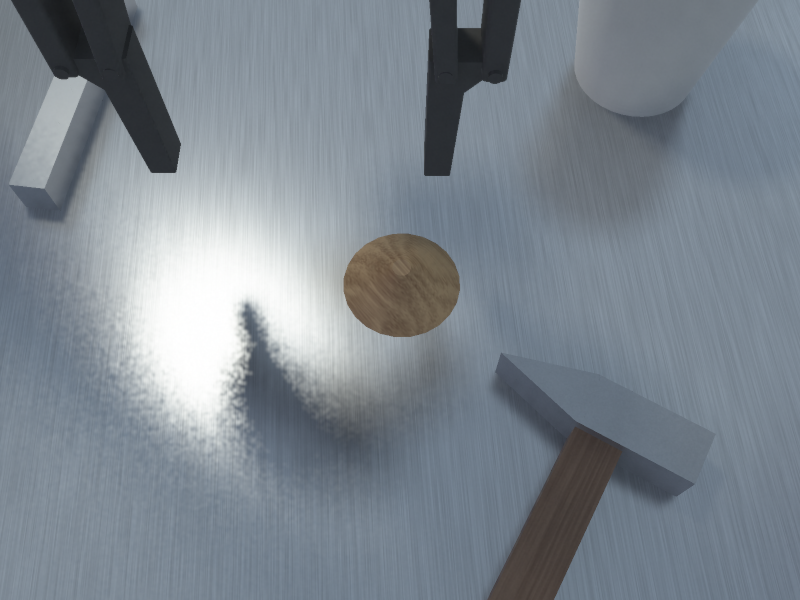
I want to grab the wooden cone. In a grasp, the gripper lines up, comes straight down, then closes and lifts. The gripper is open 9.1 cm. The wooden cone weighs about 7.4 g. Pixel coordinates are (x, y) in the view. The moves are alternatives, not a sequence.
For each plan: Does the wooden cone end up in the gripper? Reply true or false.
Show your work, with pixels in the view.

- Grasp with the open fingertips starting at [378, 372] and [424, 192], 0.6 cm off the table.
Way in: clear.
The fingers overlap it by 0.9 cm from their tips.
They meet a corner or a slope.
That's too steep for friction to hold.
Answer: false

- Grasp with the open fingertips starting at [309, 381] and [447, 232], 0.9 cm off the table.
Way in: clear.
The fingers overlap it by 0.6 cm from their tips.
They meet a corner or a slope.
That's too steep for friction to hold.
Answer: false
